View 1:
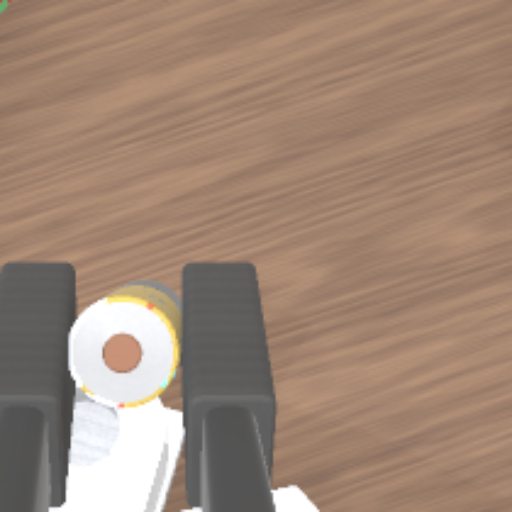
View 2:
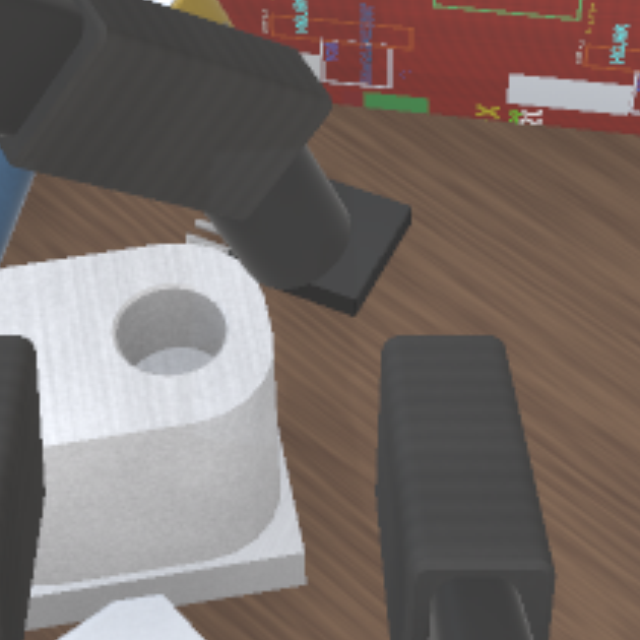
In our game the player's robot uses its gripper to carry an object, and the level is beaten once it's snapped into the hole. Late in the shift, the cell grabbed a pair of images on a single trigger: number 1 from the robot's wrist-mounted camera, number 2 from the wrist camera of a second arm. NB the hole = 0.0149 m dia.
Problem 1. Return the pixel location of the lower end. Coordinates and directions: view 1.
(144, 322)

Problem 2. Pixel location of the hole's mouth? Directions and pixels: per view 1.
(78, 425)

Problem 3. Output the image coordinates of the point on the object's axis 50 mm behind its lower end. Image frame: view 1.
(122, 352)

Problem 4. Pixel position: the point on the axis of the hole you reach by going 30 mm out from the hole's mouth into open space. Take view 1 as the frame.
(63, 389)

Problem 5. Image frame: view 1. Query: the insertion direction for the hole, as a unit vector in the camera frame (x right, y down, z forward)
[0.03, 0.28, 0.96]

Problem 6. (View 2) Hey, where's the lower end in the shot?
(296, 239)

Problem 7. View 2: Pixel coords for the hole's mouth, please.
(171, 328)

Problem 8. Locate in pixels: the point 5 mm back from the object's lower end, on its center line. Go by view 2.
(281, 218)

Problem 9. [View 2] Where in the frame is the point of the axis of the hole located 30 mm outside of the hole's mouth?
(152, 173)

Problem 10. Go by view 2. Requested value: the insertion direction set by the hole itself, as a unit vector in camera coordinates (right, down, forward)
[0.04, 0.59, 0.81]

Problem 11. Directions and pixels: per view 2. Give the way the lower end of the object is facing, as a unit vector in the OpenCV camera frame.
[0.37, 0.44, 0.82]

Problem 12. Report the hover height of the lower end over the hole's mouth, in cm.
2.39 cm

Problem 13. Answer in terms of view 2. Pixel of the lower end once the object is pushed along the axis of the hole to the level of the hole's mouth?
(300, 360)

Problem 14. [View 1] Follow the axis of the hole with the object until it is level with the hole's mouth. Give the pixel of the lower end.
(148, 357)

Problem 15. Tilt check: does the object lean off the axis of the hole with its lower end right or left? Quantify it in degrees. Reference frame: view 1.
right, 2 deg

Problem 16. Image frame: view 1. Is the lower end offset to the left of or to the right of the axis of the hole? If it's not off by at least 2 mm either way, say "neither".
right

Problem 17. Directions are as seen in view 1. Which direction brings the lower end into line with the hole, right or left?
left

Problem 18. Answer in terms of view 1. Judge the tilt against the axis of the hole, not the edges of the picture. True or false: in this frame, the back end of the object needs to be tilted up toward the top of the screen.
True

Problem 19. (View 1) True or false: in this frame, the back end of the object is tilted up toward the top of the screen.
False

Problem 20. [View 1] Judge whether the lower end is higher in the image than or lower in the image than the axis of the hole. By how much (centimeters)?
higher, 1.29 cm

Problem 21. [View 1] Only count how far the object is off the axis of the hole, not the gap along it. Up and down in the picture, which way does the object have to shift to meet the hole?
Down
